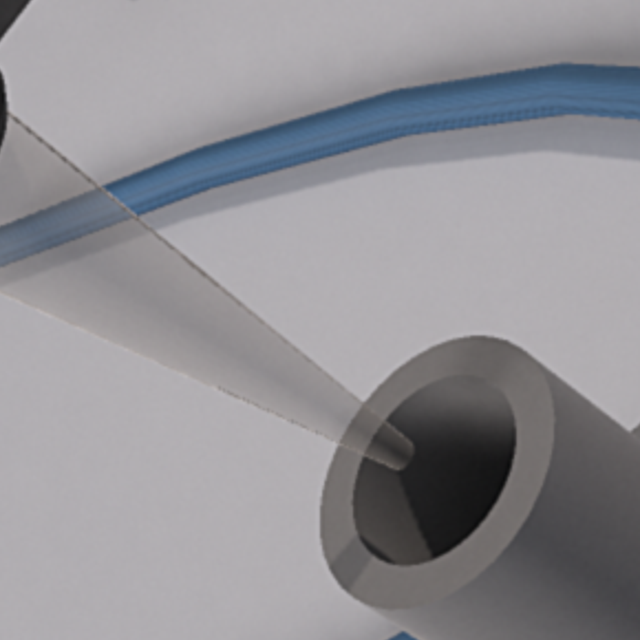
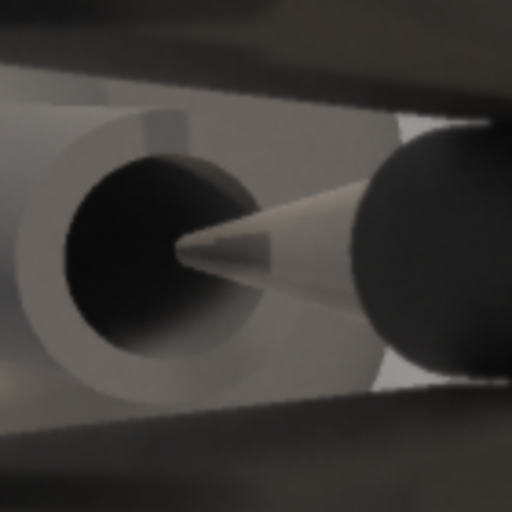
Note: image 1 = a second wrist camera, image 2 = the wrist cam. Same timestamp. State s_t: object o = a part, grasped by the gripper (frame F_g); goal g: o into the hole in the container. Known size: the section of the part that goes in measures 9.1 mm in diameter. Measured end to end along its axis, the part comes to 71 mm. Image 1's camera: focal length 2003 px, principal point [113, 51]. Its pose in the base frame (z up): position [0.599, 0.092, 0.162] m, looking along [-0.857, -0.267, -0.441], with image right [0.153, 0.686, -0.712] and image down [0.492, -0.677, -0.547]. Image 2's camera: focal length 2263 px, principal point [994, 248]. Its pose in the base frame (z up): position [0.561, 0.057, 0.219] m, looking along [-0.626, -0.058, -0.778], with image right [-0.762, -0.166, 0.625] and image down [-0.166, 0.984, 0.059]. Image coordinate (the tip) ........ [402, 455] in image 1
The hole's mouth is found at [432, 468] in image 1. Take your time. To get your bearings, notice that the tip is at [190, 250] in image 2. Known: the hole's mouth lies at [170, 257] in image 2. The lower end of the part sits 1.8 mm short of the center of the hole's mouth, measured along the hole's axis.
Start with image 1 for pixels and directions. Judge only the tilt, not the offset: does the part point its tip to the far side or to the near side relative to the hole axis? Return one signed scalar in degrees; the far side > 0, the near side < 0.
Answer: -3
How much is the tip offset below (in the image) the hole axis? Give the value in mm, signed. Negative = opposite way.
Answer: 0.4
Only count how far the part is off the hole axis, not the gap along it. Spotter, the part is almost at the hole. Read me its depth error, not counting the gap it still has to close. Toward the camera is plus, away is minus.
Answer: -0.6 mm
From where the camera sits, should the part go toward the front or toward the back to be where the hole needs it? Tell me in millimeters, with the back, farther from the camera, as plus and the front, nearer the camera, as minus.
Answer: -0.6 mm
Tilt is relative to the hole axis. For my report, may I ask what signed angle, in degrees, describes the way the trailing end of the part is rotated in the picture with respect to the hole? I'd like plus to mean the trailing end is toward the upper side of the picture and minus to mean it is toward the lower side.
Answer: -3°
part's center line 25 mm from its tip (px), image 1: [72, 251]
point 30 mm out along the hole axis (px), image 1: [58, 203]
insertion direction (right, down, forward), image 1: [0.71, 0.55, 0.44]
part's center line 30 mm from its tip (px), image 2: [426, 251]
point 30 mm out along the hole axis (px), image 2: [381, 295]
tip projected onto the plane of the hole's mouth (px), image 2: [179, 248]
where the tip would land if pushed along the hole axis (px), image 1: [422, 469]
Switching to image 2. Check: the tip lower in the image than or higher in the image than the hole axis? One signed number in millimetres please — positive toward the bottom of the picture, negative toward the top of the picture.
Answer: -0.6
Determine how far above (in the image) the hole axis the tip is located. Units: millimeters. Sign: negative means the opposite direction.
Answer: 0.6
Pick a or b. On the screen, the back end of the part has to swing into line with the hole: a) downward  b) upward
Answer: a
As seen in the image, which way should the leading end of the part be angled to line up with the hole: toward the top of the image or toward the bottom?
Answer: top
